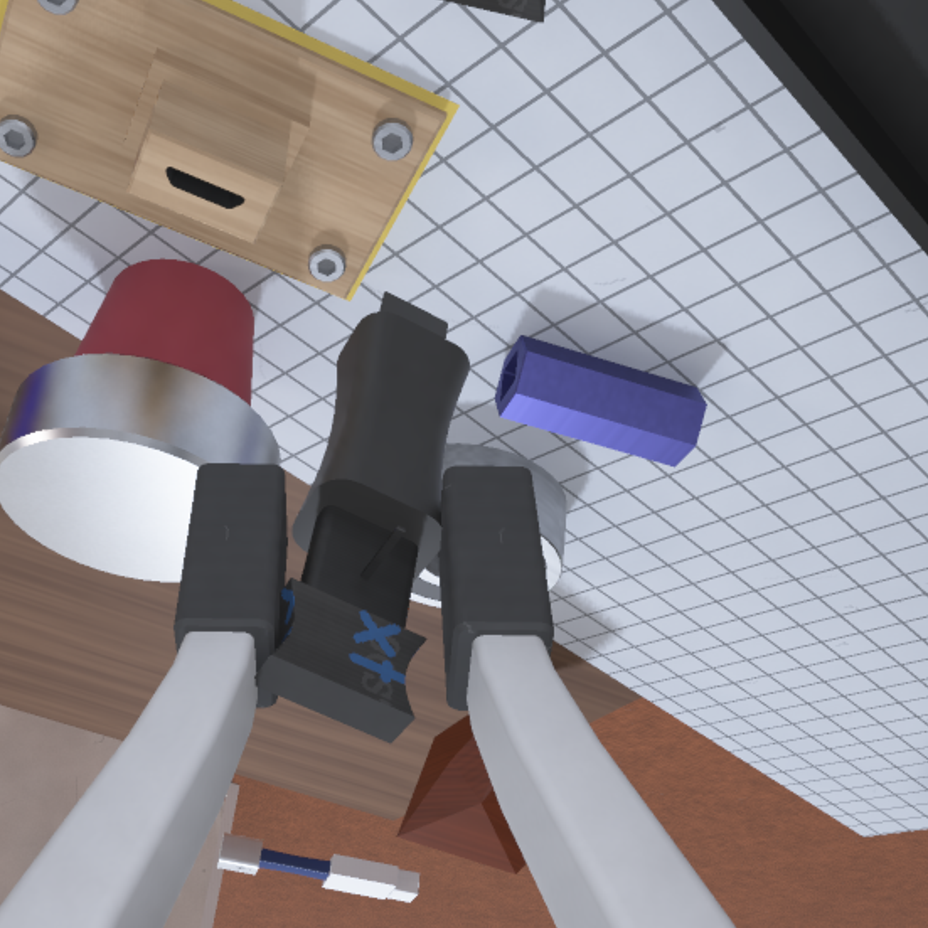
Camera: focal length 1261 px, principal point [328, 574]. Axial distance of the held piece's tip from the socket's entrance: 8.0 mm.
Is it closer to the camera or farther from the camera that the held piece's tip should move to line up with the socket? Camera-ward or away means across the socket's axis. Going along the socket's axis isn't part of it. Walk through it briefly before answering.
Leading end at [414, 310], socket at [203, 189]
Gap along the axis ≈ 8.0 mm
Pushed straight in, it lands at [414, 274]
Its miss has a component of 61.1 px farther from the camera
Scale that way ≈ 6.67 px/mm
Offset = 61.1 / 6.67 = 9.2 mm
So: Closer

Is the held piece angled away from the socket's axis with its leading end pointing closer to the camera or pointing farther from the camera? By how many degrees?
Farther, 1 degree

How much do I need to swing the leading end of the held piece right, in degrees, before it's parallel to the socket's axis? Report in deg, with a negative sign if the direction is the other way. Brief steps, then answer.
Leading end at [414, 310]
50 mm back along its center line: [356, 586]
If it were straight, that would be at [414, 600]
The difference has a component of 59.1 px left
At about 9.71 px/mm, that's 59.1 / 9.71 = 6.1 mm
Its rear end leans asin(6.1 / 50) = 7° that way, so its leading end points right
So: -7

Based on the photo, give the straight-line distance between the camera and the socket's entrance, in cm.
16.9 cm

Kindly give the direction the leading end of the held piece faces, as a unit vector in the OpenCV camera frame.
[0.17, -0.71, 0.68]

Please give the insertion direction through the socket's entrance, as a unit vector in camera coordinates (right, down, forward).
[0.05, -0.74, 0.67]
